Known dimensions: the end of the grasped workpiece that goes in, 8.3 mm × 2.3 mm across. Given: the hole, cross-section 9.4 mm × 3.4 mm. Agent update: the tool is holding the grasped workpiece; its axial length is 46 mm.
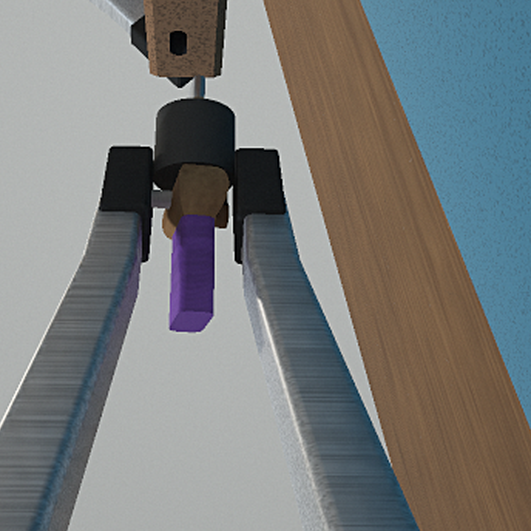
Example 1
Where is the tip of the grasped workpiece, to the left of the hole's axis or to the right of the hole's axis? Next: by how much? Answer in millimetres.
Right, 3.8 mm
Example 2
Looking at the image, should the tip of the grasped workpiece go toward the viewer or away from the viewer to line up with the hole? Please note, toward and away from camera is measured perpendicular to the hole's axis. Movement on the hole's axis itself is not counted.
Toward
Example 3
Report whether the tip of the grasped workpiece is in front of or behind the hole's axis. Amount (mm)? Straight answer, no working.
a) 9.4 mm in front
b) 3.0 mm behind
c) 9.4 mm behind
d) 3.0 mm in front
b
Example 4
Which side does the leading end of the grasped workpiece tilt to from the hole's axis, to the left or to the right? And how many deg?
0°
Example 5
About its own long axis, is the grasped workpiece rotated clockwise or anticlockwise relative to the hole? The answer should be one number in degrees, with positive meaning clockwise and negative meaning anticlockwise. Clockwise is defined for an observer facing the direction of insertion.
10
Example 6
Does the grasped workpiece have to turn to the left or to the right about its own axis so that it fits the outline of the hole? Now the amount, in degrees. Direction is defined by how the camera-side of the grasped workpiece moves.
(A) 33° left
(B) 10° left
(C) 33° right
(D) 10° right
B
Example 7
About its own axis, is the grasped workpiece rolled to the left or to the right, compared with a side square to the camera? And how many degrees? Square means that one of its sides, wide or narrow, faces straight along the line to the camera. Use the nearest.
Right, 10°
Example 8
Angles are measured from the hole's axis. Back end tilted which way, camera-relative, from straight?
Toward the camera.
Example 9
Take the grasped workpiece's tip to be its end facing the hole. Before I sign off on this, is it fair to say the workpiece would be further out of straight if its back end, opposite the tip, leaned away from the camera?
No
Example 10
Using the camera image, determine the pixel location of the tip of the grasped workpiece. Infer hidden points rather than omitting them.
(196, 85)
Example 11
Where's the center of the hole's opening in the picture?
(178, 43)
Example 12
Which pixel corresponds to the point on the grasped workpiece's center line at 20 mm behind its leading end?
(194, 178)
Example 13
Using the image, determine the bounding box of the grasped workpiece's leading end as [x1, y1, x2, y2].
[188, 75, 204, 95]
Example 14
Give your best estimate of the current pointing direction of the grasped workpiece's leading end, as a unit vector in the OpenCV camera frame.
[0.01, -0.86, 0.51]
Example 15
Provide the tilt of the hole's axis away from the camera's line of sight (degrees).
59°
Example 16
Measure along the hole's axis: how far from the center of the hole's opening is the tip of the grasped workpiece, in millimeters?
7.7 mm
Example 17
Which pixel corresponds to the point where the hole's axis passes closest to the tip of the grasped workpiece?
(177, 77)
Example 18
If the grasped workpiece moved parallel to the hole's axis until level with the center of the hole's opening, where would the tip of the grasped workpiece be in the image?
(197, 51)
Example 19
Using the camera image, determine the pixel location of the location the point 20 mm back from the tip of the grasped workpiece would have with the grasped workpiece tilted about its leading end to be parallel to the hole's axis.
(194, 181)
